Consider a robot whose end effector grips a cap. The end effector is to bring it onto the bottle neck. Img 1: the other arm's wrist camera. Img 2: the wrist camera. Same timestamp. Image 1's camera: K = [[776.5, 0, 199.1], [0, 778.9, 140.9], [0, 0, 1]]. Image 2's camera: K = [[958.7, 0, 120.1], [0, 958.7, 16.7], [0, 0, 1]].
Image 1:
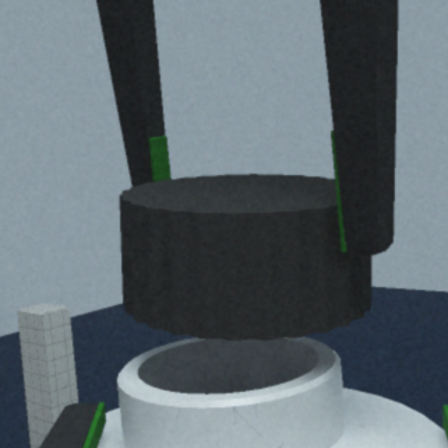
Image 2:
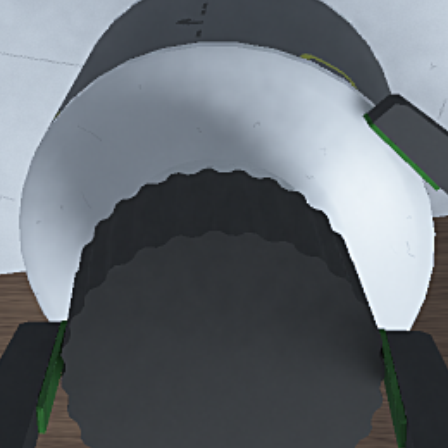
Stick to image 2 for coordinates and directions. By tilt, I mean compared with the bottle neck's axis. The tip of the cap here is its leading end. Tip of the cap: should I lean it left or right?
Right.
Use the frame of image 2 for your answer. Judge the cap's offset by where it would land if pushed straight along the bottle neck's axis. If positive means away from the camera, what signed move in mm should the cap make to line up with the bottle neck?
+6.3 mm
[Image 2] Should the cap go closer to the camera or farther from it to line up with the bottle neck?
Farther
